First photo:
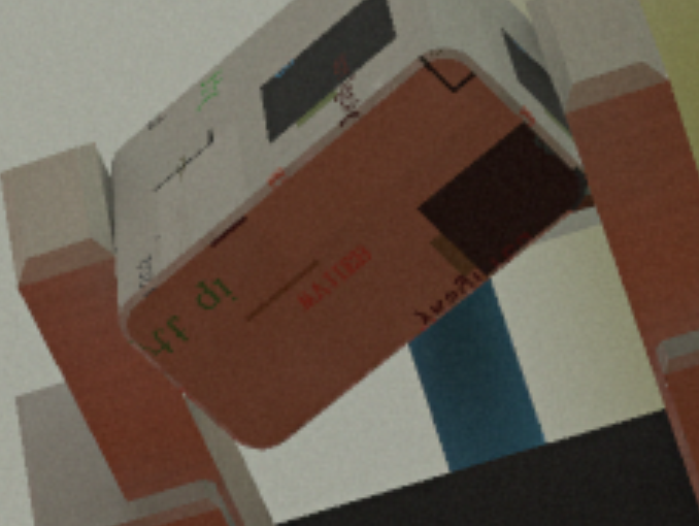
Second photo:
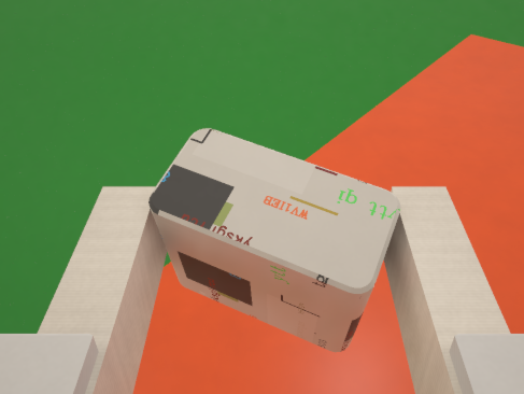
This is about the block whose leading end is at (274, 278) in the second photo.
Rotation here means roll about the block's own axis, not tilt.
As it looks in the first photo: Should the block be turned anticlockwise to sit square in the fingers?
no
